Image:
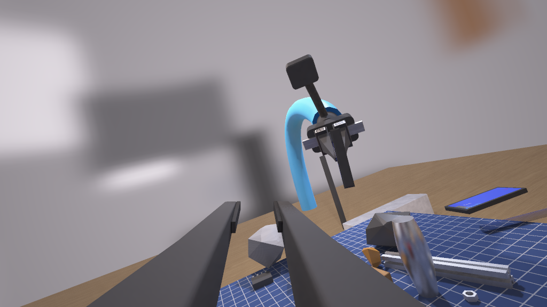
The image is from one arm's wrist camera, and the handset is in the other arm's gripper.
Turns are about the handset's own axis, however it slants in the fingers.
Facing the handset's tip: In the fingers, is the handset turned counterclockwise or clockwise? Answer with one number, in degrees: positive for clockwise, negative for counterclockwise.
4.1
